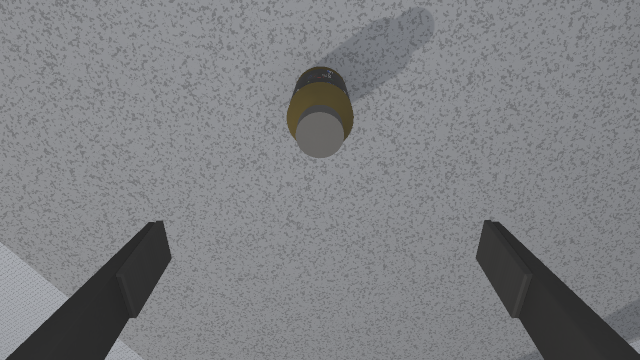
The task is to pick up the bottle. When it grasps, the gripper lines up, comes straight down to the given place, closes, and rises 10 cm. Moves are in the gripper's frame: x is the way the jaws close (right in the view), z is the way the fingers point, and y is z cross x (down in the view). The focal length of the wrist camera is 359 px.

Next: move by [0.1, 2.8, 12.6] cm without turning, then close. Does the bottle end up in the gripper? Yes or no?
No

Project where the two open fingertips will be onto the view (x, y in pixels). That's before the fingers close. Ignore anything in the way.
[249, 162] and [398, 162]

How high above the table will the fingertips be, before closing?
8.5 cm
